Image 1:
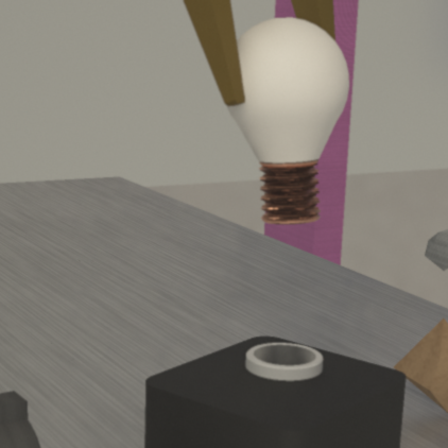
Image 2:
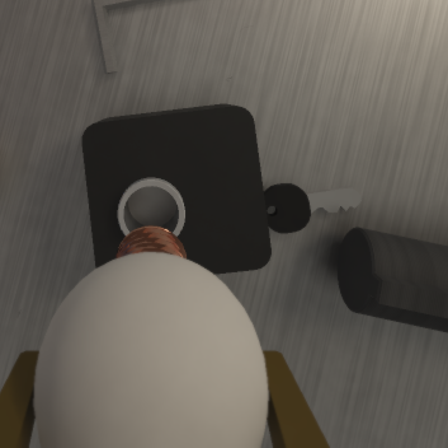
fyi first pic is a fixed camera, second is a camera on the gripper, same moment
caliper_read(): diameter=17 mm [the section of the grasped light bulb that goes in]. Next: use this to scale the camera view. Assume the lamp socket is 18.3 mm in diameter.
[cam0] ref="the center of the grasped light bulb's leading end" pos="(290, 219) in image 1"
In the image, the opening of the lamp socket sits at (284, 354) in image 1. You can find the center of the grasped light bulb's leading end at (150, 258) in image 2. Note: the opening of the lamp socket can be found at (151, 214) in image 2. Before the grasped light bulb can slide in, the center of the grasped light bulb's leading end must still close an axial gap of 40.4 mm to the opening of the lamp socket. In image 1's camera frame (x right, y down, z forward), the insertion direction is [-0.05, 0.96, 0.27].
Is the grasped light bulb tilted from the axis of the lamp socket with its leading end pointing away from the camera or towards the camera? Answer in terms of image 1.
Towards

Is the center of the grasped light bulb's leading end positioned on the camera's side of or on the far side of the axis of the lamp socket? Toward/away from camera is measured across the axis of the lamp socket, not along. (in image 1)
Camera's side

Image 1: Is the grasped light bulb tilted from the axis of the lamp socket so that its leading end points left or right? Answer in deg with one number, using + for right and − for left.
5

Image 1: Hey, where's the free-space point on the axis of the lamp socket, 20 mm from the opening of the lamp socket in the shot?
(288, 288)

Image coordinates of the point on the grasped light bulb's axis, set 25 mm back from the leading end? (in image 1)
(287, 129)

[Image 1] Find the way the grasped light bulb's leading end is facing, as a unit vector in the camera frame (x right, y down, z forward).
[0.04, 0.97, 0.23]

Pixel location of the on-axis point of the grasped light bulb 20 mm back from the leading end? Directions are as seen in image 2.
(151, 307)

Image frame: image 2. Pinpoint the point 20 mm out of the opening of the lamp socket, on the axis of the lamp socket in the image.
(149, 233)

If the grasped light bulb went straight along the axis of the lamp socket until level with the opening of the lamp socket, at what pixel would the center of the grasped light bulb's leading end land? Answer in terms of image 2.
(154, 212)

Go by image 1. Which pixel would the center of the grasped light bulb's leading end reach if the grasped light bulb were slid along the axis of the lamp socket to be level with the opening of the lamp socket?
(283, 356)

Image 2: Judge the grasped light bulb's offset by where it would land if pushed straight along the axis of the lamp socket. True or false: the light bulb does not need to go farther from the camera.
False

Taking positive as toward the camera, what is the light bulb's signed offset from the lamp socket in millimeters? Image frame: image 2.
+0.7 mm
